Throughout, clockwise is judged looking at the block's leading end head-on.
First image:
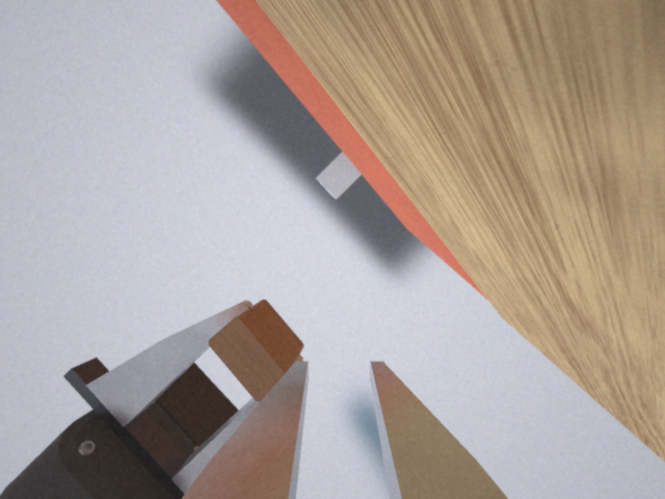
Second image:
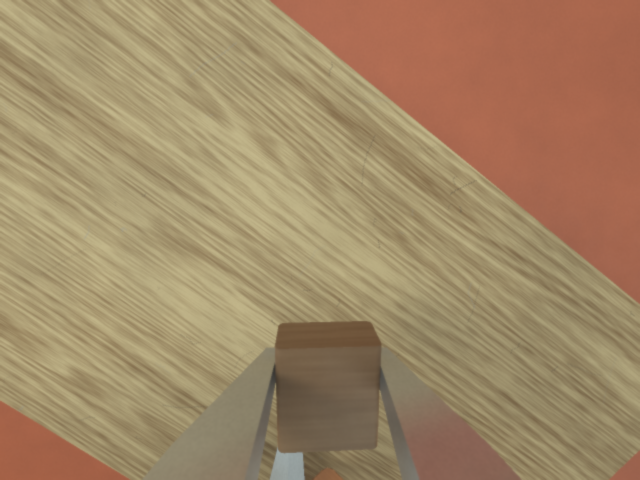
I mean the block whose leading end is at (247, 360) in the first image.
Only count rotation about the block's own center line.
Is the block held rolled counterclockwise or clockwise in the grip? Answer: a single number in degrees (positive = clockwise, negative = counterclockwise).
+3.0
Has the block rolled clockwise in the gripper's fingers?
yes
